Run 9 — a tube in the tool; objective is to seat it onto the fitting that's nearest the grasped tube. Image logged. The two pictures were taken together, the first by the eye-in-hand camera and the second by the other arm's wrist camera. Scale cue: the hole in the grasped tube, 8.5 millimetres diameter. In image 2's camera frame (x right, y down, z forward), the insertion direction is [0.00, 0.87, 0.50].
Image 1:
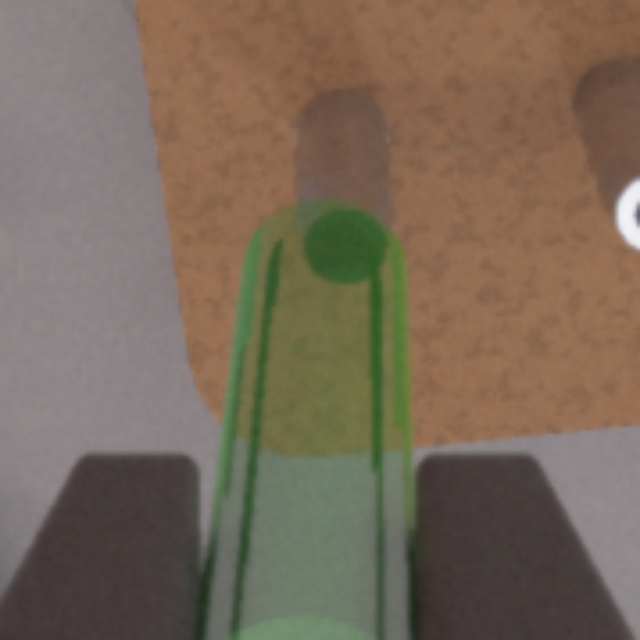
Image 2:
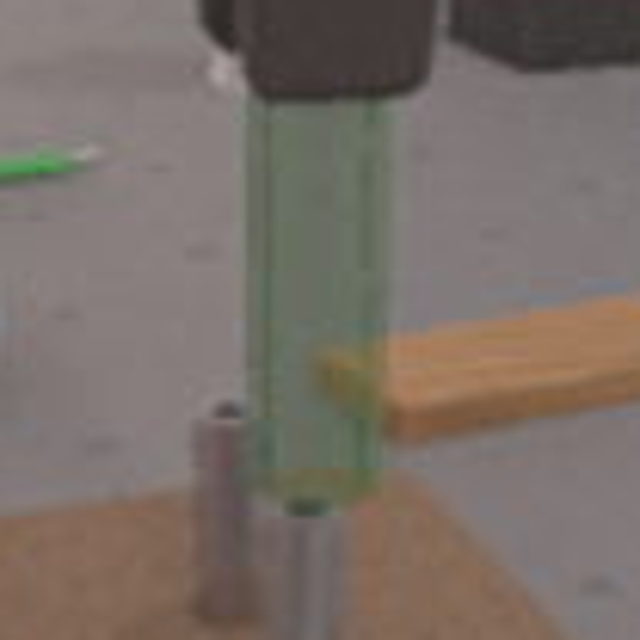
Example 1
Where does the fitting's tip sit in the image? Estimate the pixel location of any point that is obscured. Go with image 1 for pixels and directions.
(345, 247)

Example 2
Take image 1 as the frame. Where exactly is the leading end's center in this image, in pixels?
(324, 272)

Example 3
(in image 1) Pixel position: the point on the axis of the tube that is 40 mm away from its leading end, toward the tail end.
(309, 580)

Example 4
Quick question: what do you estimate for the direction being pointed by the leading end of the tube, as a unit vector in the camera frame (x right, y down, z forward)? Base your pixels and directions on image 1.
[0.03, -0.33, 0.94]

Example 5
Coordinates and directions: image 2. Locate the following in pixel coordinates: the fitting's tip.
(306, 508)

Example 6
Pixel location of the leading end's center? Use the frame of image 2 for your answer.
(314, 480)

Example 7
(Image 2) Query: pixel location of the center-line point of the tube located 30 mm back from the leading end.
(319, 159)

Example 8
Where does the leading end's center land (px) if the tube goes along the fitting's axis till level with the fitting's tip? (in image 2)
(314, 515)

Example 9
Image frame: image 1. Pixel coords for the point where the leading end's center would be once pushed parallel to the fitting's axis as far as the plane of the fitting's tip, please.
(324, 252)

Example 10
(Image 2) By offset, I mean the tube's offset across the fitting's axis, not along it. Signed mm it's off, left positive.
-0.8 mm

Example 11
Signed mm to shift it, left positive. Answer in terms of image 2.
0.8 mm

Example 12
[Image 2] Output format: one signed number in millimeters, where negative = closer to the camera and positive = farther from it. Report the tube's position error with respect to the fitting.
-1.5

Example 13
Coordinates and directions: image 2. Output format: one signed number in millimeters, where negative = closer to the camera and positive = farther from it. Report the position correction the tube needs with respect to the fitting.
1.5

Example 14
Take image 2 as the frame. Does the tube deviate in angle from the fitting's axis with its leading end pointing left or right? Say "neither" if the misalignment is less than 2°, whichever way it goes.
neither

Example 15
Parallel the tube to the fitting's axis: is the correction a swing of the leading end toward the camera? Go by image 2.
Yes

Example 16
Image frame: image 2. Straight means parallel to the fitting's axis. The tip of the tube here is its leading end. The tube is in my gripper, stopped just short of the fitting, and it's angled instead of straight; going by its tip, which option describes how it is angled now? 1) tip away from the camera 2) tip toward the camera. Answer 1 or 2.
1
